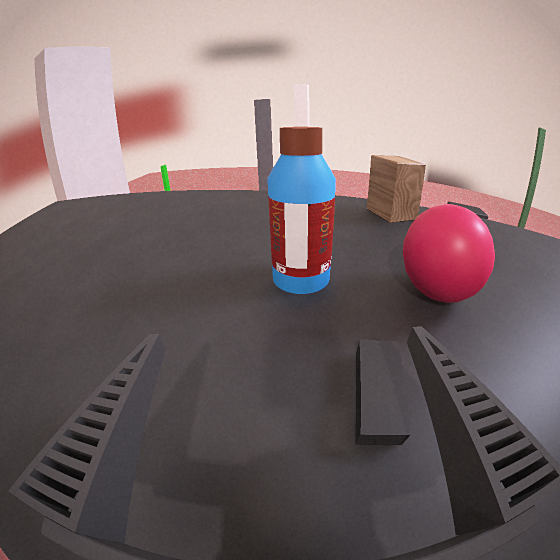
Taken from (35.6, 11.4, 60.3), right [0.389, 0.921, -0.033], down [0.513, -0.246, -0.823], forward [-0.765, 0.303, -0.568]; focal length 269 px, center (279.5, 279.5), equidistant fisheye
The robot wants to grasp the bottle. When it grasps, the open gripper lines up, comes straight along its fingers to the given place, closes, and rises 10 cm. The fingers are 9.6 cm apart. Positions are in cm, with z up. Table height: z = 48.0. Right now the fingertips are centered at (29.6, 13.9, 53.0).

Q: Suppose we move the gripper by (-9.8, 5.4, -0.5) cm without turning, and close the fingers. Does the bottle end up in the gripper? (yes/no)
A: yes
